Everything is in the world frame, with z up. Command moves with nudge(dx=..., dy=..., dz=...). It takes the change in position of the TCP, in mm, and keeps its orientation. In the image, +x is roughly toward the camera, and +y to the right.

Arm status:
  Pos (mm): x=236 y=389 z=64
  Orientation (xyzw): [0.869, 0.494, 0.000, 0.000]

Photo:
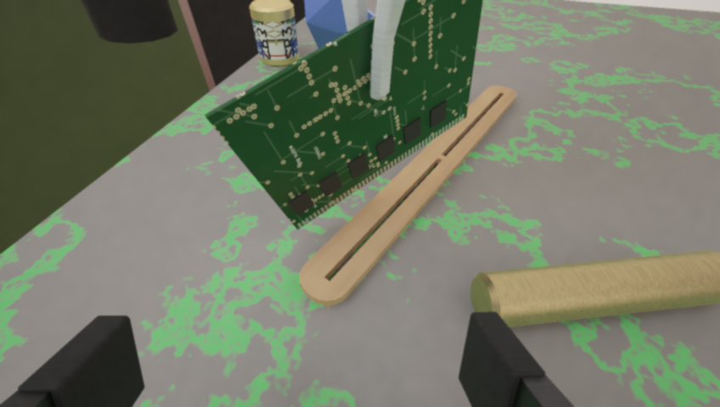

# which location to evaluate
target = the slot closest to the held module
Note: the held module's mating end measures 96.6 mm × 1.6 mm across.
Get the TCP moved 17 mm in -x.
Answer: nudge(dx=-17, dy=0, dz=0)
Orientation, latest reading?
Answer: [0.869, 0.494, 0.000, 0.000]
